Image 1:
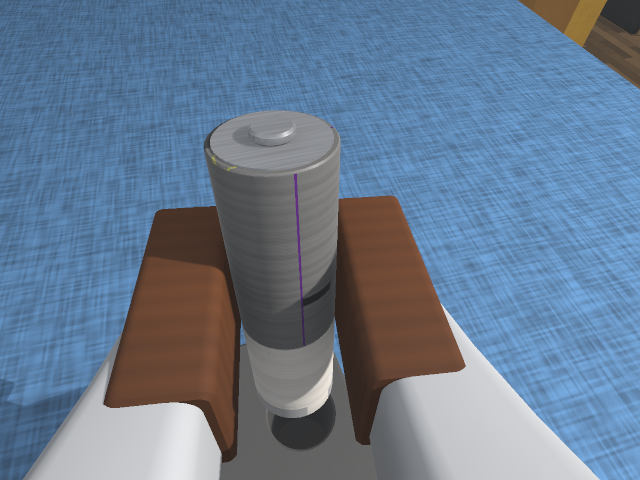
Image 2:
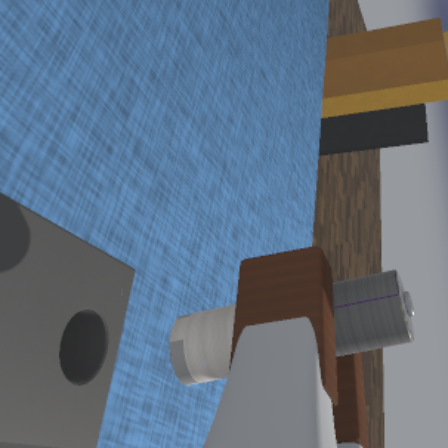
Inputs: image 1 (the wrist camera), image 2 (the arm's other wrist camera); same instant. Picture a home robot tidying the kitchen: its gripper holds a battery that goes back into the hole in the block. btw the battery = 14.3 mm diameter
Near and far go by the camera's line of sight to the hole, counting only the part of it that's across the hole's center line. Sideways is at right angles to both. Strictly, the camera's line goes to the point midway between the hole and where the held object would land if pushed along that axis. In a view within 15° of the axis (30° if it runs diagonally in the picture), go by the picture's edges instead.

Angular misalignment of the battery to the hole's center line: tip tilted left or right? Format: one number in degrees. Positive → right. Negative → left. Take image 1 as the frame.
+1
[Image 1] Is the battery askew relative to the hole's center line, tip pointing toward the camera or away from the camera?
Toward
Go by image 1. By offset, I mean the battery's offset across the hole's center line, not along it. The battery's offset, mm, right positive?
-1.0 mm
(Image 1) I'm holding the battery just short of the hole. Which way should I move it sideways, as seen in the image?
Right.
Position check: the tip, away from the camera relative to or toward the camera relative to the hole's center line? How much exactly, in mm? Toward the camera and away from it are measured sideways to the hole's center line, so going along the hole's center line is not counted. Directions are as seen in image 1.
Toward, 2.2 mm
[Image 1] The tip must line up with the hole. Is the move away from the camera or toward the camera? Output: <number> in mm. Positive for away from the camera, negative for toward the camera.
+2.2
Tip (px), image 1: (294, 381)
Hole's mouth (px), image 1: (300, 412)
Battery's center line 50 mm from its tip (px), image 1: (272, 136)
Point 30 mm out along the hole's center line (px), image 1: (299, 365)
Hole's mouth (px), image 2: (85, 345)
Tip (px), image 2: (183, 349)
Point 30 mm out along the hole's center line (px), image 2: (196, 342)
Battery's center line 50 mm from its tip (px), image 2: (405, 304)
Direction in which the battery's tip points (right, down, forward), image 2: [-0.95, 0.26, 0.17]
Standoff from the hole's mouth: 27.9 mm
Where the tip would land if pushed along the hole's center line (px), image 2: (79, 351)
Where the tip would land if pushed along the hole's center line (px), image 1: (297, 422)
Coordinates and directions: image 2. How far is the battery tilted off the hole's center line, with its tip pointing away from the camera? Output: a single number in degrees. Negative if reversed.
-4
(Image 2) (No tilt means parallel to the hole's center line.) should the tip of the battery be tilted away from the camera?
yes
